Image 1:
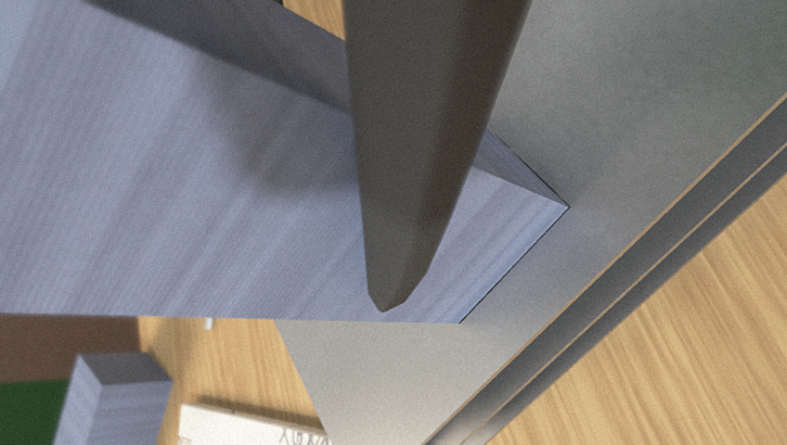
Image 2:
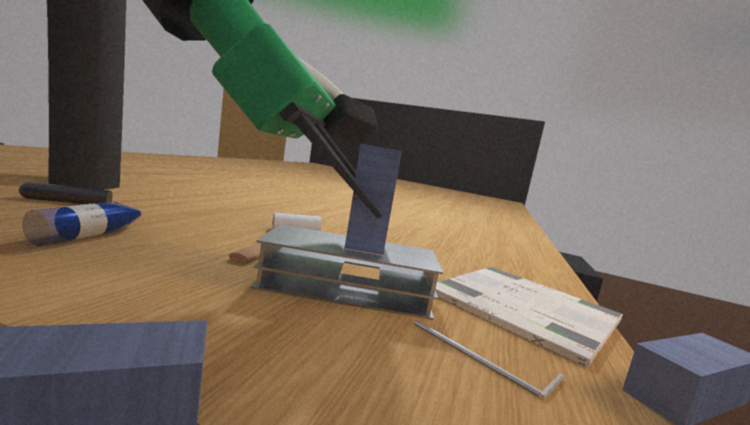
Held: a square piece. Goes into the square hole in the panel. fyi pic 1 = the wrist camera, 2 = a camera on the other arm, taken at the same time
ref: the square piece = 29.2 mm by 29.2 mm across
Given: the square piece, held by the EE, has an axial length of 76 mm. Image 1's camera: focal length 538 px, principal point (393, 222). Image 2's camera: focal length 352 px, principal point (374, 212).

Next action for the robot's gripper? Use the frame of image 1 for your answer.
It's lined up and straight, so guide it straight in.

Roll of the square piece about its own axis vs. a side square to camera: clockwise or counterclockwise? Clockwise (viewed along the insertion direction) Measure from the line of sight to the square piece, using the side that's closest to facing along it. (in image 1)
clockwise

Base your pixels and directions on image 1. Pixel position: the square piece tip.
(463, 213)

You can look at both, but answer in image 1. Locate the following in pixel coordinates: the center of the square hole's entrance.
(464, 213)

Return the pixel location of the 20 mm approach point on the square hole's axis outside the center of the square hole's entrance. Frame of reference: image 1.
(397, 193)

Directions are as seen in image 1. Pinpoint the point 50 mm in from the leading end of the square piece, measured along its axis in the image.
(235, 146)

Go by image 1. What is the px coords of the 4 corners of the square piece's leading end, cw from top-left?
(468, 110), (568, 207), (458, 323), (383, 218)

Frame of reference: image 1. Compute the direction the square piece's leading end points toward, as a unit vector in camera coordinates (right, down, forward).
[0.65, 0.15, 0.74]

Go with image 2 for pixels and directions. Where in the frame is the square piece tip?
(365, 246)

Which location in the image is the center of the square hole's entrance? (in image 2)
(364, 246)

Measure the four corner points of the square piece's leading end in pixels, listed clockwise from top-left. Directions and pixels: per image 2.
(348, 238), (383, 244), (383, 255), (344, 248)

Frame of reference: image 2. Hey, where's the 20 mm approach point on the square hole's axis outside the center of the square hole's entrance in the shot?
(369, 221)

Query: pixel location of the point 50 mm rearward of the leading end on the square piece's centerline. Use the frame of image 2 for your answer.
(375, 182)

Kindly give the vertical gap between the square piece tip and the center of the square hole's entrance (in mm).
0.2 mm

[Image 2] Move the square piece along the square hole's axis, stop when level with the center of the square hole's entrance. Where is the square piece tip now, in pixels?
(364, 246)

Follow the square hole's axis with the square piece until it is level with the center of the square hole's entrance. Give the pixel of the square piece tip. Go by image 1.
(464, 213)
